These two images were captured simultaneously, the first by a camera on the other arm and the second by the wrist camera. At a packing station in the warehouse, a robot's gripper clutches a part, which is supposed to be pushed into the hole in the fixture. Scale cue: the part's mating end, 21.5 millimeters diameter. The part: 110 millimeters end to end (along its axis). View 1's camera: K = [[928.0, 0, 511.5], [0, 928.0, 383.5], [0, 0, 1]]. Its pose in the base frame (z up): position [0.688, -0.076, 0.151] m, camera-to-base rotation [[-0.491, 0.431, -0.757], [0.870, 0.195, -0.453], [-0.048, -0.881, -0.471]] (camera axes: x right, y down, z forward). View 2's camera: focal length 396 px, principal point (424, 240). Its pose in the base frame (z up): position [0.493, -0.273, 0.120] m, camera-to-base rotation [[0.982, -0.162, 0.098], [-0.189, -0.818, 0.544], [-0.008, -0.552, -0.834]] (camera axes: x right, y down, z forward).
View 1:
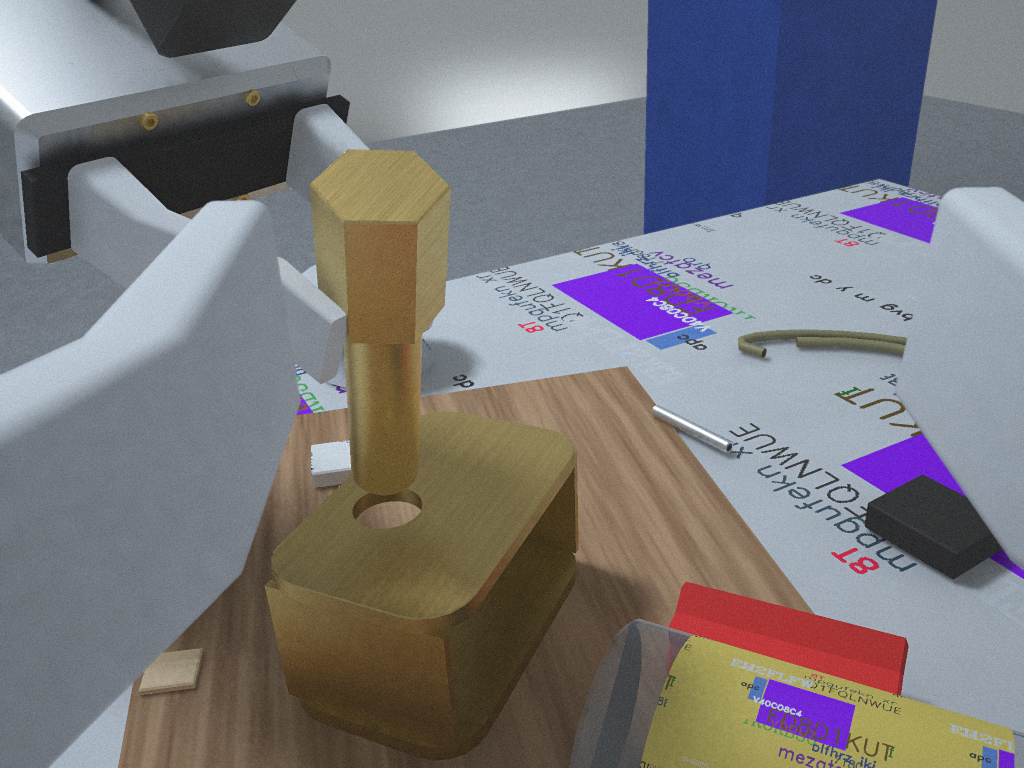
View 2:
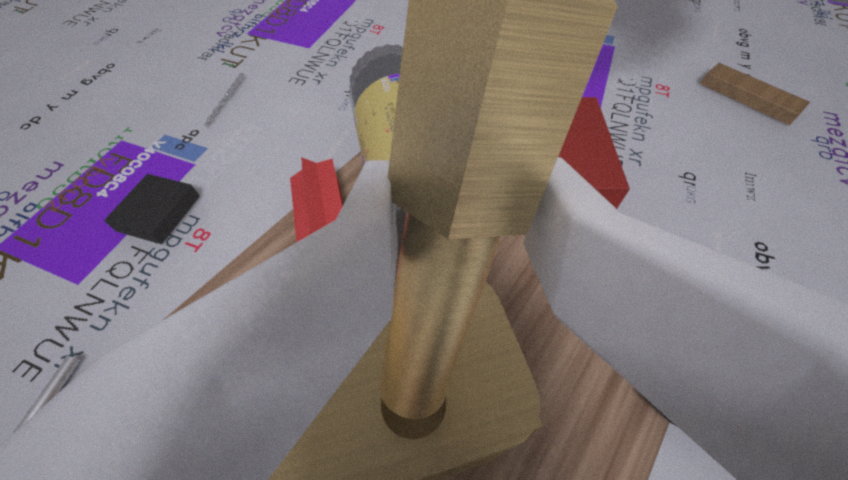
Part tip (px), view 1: (384, 467)
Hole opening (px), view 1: (387, 507)
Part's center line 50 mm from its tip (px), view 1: (383, 361)
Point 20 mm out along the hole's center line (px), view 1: (380, 456)
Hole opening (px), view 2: (413, 402)
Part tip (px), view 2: (412, 386)
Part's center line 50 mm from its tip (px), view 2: (442, 270)
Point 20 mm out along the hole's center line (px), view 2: (411, 389)
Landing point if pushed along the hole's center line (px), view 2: (414, 397)
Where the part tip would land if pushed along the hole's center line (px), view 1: (390, 509)
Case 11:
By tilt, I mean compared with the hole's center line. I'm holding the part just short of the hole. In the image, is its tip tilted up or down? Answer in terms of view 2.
Down
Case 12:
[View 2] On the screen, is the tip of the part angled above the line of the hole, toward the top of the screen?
No
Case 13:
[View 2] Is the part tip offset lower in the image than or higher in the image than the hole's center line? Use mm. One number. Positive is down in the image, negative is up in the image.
-2
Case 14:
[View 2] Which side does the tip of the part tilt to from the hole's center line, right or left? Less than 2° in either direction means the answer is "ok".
Left
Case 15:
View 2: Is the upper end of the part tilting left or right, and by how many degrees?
Right, 10 degrees
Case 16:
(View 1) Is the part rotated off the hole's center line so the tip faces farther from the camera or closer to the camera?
Farther
